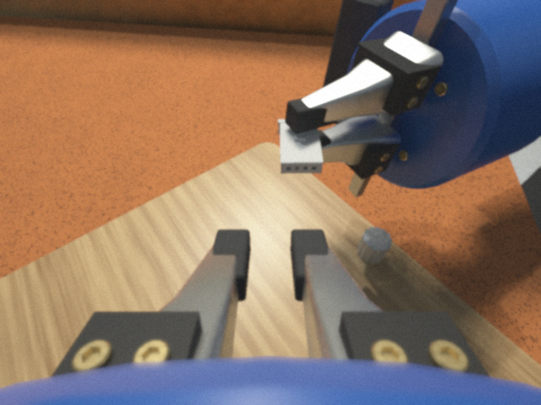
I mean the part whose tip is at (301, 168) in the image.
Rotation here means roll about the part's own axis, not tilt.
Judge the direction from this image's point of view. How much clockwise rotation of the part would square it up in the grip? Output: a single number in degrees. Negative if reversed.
6
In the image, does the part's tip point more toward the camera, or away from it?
toward
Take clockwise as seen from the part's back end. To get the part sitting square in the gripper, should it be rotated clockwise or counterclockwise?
counterclockwise
